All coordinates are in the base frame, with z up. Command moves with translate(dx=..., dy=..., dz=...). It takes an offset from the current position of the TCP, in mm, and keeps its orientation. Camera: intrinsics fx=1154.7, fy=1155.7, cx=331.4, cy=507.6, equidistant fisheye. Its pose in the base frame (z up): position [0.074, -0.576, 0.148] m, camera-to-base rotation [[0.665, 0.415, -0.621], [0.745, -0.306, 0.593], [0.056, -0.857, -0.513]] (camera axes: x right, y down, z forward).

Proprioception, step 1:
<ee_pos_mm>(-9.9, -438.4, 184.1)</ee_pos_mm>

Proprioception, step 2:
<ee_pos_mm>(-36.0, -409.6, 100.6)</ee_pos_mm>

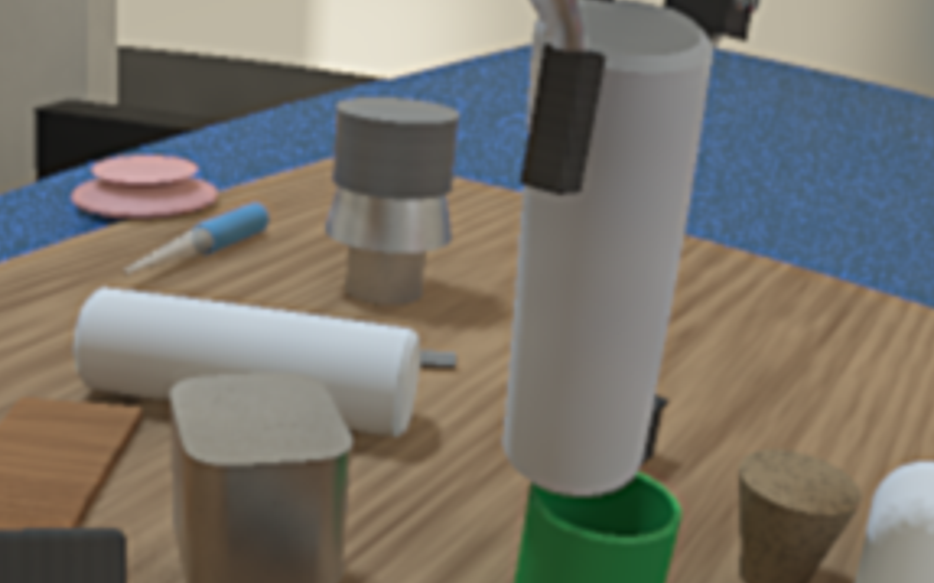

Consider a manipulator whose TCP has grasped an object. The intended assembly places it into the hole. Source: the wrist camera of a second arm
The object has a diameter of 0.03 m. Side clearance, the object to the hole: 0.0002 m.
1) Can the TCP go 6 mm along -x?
translate(dx=-6.0, dy=0.0, dz=0.0)

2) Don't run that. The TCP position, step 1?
(-9.9, -438.4, 184.1)
